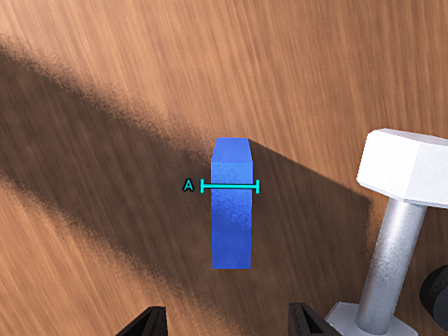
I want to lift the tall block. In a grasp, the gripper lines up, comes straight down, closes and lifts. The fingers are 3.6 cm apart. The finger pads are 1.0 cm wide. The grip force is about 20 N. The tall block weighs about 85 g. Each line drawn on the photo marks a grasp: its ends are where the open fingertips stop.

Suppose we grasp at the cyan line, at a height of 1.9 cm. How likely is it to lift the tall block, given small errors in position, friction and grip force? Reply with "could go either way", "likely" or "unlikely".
likely
